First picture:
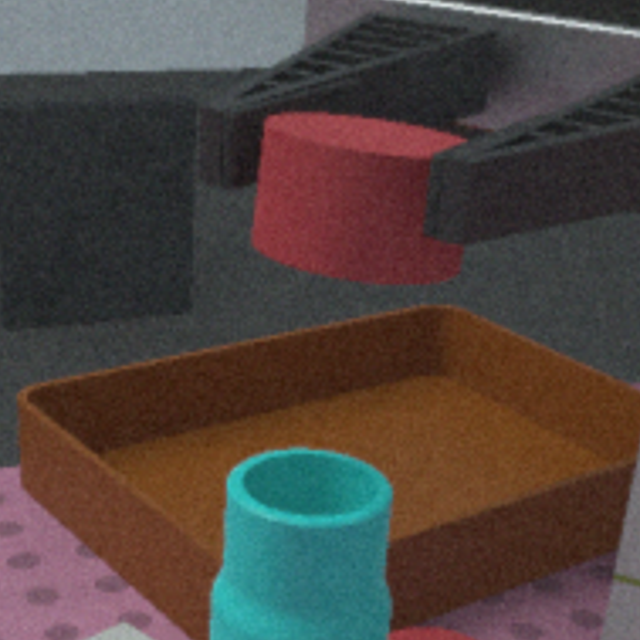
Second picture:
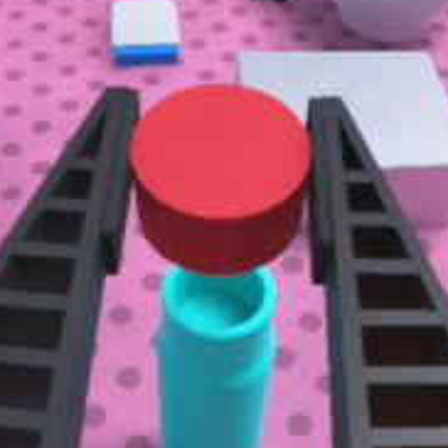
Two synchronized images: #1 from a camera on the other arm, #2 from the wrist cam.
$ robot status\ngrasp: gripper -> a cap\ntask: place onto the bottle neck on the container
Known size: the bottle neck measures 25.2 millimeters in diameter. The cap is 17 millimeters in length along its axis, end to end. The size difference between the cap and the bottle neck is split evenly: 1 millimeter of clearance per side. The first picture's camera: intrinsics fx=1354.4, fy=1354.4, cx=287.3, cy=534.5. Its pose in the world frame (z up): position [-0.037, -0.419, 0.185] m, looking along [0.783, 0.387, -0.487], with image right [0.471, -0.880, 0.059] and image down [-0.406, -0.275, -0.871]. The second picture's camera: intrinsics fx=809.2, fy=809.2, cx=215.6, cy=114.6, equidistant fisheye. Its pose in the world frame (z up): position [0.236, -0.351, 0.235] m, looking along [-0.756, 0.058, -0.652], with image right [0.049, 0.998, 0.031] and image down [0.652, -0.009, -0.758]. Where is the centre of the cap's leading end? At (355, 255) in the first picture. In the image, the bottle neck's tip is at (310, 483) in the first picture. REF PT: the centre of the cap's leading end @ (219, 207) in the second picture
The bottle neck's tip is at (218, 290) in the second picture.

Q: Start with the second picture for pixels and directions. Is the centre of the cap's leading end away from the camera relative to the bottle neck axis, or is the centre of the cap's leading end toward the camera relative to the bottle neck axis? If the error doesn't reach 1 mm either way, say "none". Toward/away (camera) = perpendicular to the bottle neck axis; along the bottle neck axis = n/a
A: toward

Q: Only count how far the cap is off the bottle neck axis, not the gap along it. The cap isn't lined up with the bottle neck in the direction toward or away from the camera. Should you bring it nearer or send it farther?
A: Farther

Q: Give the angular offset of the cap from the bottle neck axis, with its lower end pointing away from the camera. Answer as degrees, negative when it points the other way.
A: 5

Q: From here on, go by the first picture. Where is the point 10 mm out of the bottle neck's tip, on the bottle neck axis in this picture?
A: (314, 423)

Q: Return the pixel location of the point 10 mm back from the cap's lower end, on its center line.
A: (366, 184)

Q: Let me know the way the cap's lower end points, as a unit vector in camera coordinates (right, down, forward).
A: [-0.13, 0.90, 0.42]

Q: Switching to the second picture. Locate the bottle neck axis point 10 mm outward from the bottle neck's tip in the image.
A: (220, 261)

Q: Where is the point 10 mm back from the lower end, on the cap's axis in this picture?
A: (220, 172)

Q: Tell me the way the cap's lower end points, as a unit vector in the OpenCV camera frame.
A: [-0.01, 0.70, 0.72]

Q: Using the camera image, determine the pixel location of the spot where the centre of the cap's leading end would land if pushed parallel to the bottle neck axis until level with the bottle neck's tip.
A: (214, 315)

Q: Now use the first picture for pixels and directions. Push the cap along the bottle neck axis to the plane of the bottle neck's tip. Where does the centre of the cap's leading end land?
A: (337, 469)
